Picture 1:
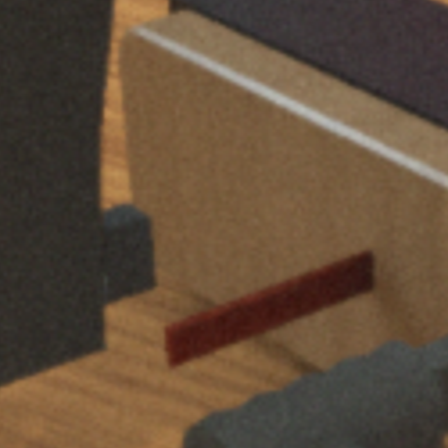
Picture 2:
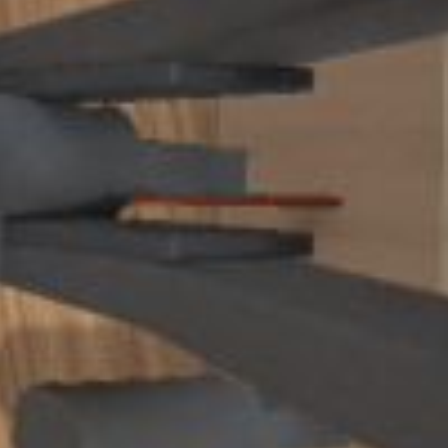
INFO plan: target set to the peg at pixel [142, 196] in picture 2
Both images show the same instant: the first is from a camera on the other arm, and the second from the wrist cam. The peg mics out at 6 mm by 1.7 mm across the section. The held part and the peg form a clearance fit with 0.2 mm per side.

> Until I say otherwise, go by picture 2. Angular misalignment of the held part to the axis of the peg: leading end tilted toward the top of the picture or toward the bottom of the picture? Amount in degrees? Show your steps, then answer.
Leading end at [215, 173]
20 mm back along its center line: [78, 161]
If it were straight, that would be at [77, 167]
The difference has a component of 6.3 px toward the top of the picture
At about 8.91 px/mm, that's 6.3 / 8.91 = 0.7 mm
Its tail end leans asin(0.7 / 20) = 2° that way, so its leading end points toward the bottom of the picture
Final answer: down, 2 degrees
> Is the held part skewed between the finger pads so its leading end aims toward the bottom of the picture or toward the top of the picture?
down
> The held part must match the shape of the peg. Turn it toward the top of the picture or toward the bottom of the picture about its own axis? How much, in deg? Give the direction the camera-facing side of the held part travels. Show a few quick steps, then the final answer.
Across its leading end, its midline runs from [214, 197] to [217, 148]
Matched to the peg, that would run from [214, 197] to [217, 148]
So it's rolled about 0°
Final answer: 0 degrees
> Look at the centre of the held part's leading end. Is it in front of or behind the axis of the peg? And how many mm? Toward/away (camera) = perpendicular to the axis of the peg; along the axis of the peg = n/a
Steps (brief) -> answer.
Picture 2: leading end at [215, 173], peg at [142, 196]
Picture 1: leading end at [143, 244], peg at [168, 347]
Let g be the gap along the axis, d the offset away from picture 2's camera, and s the offset downward in picture 2
s ≈ -3.3 mm
In picture 2 it looks -8.3 mm out along the axis: 0.76 g + 0.65 d + 0.01 s = -8.3
In picture 1 it looks -12.9 mm across the axis (down is positive): 0.85 d + 0.53 s = -12.9
Solving: g = 0.3 mm, d = -13.1 mm
Final answer: in front, 13.1 mm
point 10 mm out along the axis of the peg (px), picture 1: [101, 372]
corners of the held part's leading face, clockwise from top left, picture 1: [128, 200], [152, 215], [158, 289], [134, 272]
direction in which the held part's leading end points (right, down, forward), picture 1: [0.83, -0.33, 0.46]
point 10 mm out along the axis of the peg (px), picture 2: [78, 195]
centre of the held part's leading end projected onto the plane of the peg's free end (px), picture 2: [218, 173]
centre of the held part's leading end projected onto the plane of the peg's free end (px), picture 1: [145, 244]
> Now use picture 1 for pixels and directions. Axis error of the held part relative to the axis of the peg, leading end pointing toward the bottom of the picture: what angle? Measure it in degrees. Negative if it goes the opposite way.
1
